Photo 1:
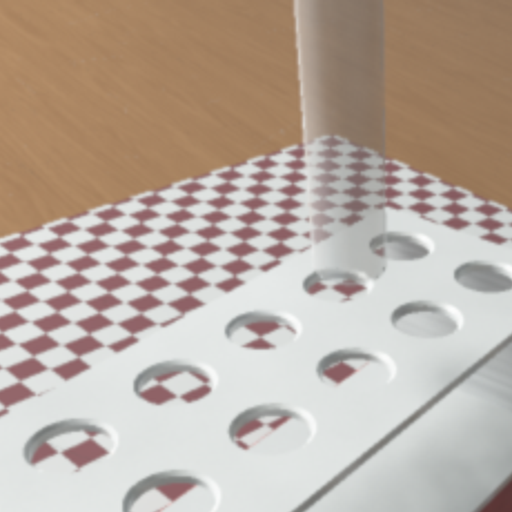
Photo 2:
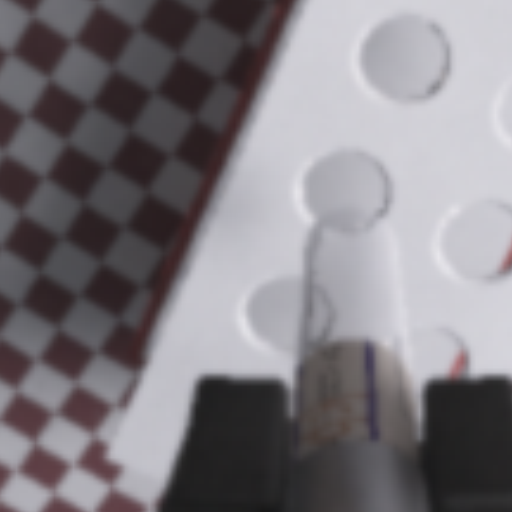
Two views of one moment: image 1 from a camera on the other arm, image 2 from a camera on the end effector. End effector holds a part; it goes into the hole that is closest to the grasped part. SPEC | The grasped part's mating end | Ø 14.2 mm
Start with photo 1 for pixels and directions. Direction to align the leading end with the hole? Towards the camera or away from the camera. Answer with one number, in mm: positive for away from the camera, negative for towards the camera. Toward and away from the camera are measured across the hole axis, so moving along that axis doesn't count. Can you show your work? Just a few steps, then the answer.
Photo 1: leading end at (349, 269), hole at (356, 368)
Photo 2: leading end at (350, 246), hole at (343, 193)
Let g be the gap along the axis, d the offset away from photo 1's camera, and s the offset to the right in photo 1
s ≈ -0.5 mm
In photo 1 it looks 19.2 mm out along the axis: 0.84 g + 0.55 d = 19.2
In photo 2 it looks 8.6 mm out along the axis: 0.32 g + 0.91 d + 0.27 s = 8.6
Solving: g = 21.5 mm, d = 2.0 mm
Answer: -2.0
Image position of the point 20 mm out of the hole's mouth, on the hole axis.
(353, 282)
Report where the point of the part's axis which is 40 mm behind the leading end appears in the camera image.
(341, 47)
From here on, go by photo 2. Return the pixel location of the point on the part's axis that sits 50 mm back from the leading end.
(353, 386)
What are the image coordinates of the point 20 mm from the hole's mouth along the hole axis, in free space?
(343, 231)
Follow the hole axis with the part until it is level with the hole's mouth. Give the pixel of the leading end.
(349, 203)
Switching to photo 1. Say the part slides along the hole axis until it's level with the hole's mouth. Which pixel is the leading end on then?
(353, 363)
